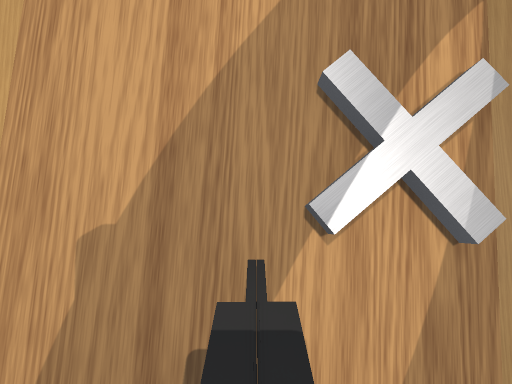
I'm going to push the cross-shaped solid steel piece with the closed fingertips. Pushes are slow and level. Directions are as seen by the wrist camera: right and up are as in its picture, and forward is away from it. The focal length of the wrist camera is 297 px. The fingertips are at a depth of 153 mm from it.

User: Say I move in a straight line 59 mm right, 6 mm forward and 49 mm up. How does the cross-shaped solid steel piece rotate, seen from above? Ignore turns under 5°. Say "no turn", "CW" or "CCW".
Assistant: no turn

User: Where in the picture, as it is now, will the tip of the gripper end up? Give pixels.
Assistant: (366, 178)
